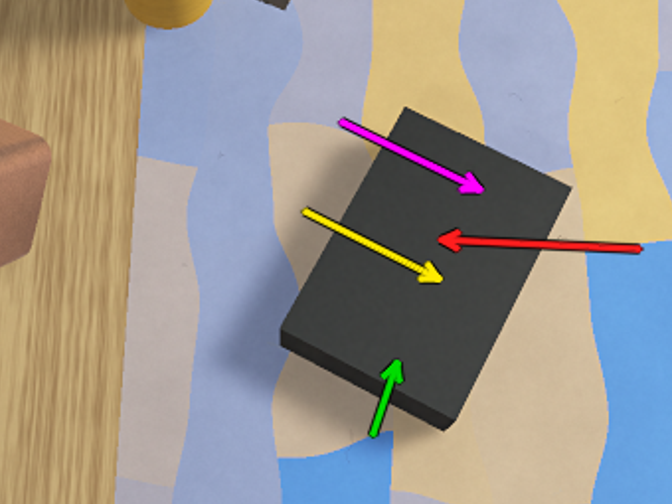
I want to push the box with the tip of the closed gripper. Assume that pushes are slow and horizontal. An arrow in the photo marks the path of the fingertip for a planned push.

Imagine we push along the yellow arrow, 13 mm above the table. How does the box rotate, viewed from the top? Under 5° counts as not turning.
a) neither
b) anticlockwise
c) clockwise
a
